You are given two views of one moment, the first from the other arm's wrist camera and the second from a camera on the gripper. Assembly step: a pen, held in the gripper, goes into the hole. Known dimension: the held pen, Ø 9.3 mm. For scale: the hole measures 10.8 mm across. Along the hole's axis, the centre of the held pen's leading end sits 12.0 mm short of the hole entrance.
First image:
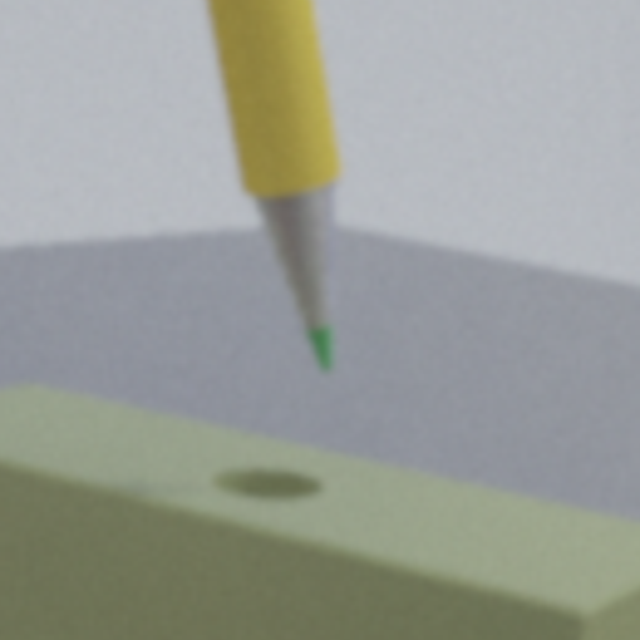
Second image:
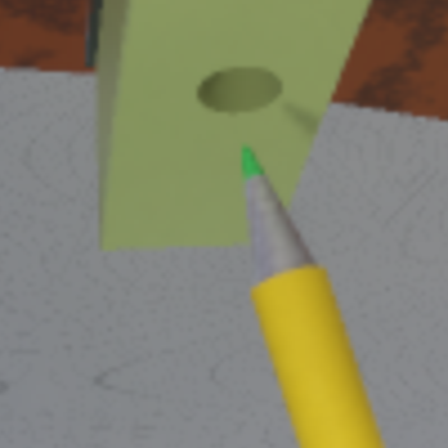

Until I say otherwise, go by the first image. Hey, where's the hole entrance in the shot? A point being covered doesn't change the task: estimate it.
(267, 483)
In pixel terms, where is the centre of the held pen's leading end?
(326, 369)
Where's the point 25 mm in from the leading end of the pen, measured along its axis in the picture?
(279, 107)
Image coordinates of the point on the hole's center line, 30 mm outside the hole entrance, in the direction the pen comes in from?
(286, 169)
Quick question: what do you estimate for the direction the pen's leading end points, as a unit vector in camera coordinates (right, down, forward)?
[0.18, 0.91, 0.36]
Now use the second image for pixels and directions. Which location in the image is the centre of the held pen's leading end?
(244, 146)
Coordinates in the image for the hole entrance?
(239, 90)
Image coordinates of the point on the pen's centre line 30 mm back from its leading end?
(318, 374)
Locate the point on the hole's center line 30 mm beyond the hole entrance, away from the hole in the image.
(254, 297)
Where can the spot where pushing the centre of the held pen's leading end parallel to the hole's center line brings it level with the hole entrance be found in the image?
(239, 66)
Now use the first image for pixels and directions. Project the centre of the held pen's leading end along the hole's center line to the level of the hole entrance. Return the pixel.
(318, 493)
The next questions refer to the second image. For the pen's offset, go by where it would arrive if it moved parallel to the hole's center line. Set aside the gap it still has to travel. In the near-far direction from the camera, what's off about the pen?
It's too near the camera.
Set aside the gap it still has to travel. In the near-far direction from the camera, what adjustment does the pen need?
Move it farther from the camera.
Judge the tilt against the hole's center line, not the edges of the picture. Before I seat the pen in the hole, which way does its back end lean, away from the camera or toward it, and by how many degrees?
Away from the camera, by 9 degrees.
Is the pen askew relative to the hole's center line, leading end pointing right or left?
left
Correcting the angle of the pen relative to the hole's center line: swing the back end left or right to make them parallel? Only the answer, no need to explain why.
left
